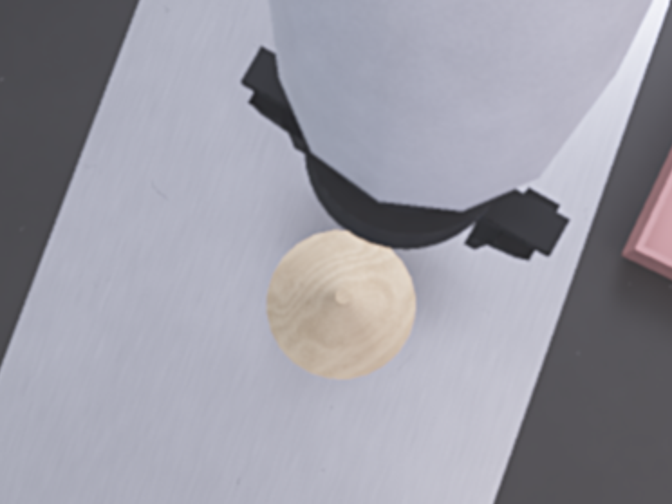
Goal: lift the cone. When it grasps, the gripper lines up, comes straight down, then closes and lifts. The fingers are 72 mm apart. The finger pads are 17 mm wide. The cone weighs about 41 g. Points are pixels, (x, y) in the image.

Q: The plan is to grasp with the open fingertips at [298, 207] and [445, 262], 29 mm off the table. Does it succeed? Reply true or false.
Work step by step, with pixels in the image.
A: Way in: clear.
Between the pads: nothing. They close 9 mm to the side of it.
Answer: false
